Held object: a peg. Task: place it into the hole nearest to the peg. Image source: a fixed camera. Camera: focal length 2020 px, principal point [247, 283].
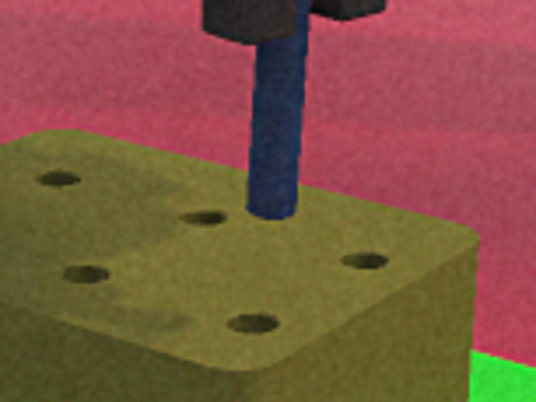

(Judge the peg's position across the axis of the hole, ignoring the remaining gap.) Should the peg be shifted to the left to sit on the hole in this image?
Yes
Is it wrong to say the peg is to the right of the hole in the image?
No
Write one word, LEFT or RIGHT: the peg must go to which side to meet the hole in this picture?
LEFT
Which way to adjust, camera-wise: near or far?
Far.
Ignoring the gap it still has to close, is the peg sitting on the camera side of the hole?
Yes
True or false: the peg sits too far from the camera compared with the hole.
False
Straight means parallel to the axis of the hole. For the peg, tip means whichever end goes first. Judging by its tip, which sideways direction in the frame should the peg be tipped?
Right
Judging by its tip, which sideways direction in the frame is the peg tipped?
Left
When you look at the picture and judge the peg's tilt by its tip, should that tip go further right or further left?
The tip should go further right.
